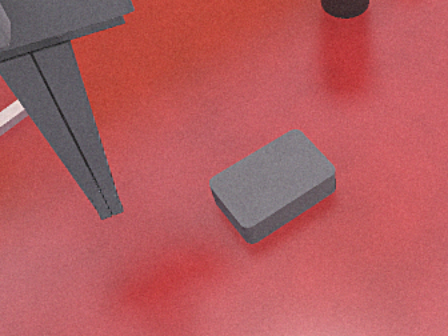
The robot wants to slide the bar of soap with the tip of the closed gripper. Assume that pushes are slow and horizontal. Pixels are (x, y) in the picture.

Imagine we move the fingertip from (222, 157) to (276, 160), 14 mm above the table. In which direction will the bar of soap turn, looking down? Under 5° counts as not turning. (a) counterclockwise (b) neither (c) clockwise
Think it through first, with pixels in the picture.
In the picture, it goes mostly right.
The center of mass is at (274, 185).
The push's line passes above the center of mass.
Pushing right, above the center of mass, turns it clockwise.
Answer: c
